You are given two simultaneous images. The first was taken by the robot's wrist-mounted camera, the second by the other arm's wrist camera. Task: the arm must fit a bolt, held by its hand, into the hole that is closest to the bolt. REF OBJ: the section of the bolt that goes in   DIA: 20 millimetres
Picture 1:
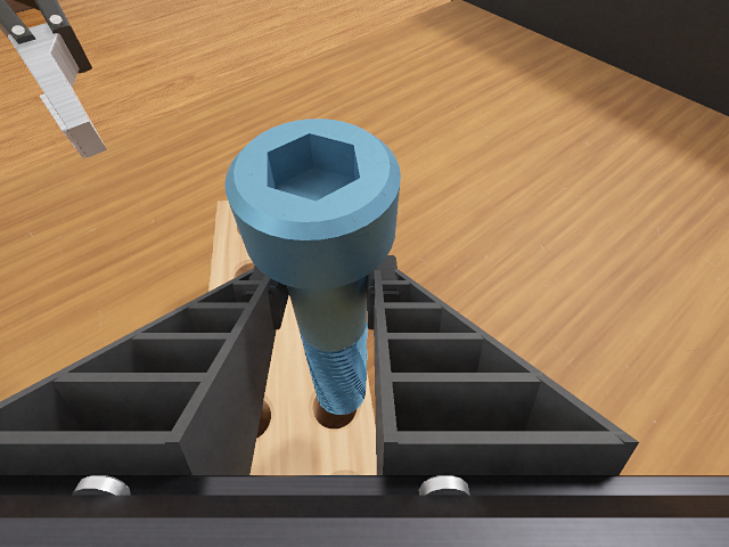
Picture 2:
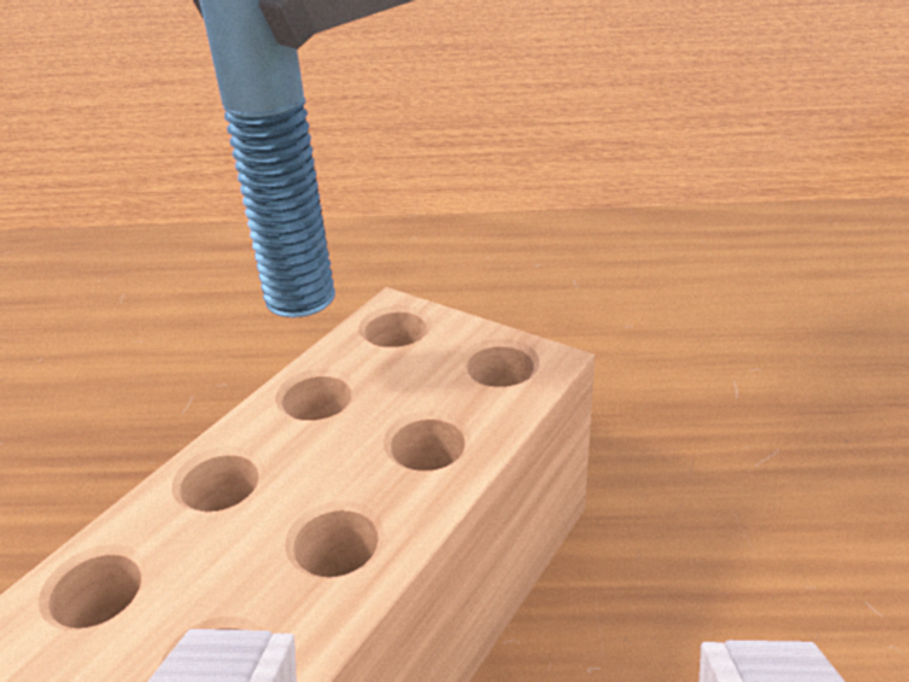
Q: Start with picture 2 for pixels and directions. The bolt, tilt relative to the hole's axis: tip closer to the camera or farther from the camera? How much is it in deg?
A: 0°
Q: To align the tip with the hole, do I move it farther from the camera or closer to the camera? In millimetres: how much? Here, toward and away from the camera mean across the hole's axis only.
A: 6 mm closer
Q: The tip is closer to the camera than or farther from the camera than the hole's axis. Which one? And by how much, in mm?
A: 6 mm farther
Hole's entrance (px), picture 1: (334, 405)
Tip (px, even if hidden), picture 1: (341, 390)
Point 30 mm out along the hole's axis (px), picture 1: (330, 380)
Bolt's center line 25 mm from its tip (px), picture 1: (338, 365)
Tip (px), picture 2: (300, 299)
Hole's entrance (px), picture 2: (316, 393)
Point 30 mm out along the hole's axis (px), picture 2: (300, 308)
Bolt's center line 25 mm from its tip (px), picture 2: (285, 219)
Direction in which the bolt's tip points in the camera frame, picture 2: [0.05, 0.81, 0.59]
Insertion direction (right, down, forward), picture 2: [0.05, 0.81, 0.59]
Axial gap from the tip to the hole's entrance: 29 mm
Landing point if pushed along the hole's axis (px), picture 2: (315, 381)
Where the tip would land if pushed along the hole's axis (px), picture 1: (344, 413)
